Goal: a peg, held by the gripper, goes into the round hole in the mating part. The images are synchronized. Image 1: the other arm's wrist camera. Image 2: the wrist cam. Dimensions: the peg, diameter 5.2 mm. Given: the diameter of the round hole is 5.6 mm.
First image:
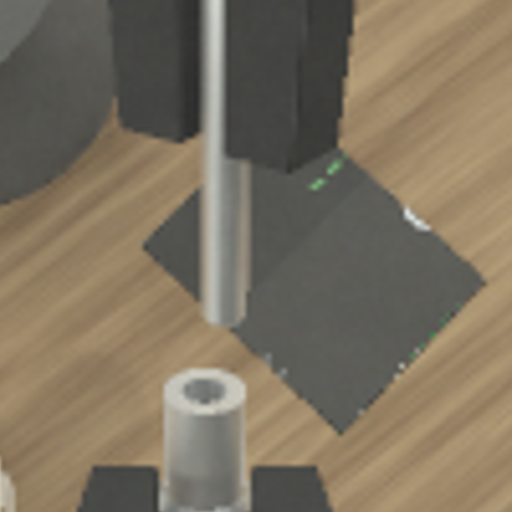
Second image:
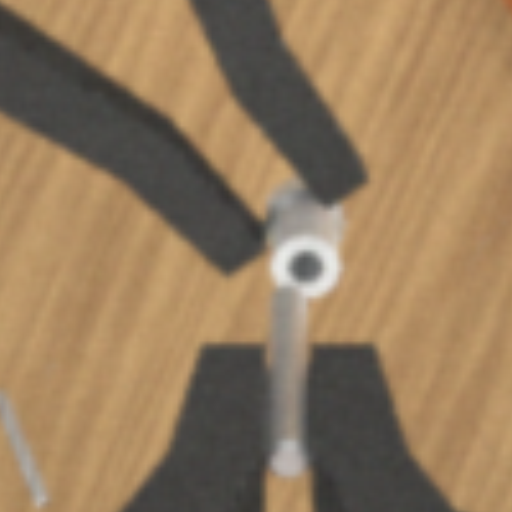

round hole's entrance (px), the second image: (306, 267)
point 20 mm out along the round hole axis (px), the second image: (308, 327)
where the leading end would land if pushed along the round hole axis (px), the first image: (223, 398)
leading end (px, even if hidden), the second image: (287, 298)
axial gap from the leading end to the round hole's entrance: 11.0 mm
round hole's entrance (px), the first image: (204, 390)
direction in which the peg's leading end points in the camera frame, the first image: [0.00, 0.85, 0.52]
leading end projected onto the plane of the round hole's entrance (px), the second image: (287, 267)
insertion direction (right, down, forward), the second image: [0.02, -0.36, 0.93]

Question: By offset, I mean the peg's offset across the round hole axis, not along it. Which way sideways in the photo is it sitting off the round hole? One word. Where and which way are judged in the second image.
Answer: left

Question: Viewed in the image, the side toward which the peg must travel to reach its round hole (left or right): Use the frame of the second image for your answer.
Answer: Right
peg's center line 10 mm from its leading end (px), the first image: (224, 241)
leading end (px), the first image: (224, 319)
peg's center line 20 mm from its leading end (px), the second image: (288, 366)

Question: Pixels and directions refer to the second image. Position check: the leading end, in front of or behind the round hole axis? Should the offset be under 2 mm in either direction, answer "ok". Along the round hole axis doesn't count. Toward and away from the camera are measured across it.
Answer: ok
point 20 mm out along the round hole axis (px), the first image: (204, 242)
